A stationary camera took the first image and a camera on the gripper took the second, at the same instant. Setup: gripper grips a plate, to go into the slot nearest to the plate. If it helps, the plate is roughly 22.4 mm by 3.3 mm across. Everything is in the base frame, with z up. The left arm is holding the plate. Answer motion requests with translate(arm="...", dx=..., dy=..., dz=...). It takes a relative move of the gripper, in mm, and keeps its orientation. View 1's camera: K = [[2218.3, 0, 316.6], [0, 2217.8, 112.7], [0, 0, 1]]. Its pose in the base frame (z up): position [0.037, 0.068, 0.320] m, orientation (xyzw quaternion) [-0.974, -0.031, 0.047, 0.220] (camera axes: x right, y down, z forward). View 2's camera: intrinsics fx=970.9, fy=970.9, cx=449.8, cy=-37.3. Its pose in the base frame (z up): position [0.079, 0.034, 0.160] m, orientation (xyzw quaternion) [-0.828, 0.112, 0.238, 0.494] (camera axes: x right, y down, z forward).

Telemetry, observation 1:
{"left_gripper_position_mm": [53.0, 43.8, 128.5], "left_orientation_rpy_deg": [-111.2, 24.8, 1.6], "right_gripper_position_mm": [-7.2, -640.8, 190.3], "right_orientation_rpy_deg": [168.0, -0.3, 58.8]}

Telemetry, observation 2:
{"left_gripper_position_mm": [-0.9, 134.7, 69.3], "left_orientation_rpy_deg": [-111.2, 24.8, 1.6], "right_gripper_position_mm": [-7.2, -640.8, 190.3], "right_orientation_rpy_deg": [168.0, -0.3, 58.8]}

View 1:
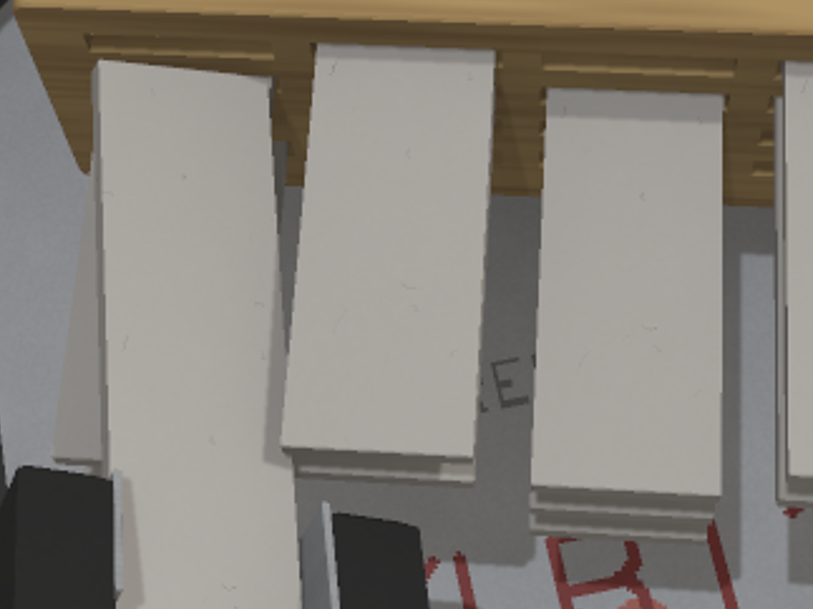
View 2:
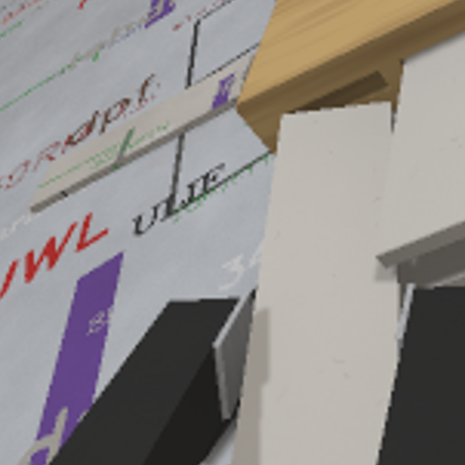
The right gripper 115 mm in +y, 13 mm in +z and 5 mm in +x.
translate(arm="right", dx=5.0, dy=115.0, dz=13.0)

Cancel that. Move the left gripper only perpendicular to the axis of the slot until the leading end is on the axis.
translate(arm="left", dx=-0.4, dy=0.0, dz=0.9)

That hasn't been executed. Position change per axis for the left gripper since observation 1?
[-53.9, 90.9, -59.2]
